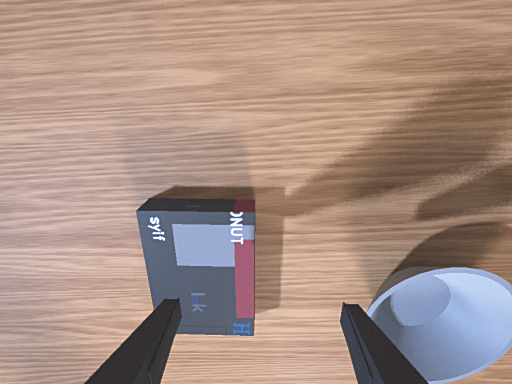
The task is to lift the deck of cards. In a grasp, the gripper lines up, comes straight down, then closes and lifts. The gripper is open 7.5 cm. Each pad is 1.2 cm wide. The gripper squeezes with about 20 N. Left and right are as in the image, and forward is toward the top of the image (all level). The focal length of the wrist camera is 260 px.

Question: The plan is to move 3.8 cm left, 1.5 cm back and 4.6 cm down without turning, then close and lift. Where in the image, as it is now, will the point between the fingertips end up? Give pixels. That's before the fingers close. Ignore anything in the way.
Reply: [202, 271]

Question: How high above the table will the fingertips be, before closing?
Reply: 1.0 cm

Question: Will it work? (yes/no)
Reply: yes
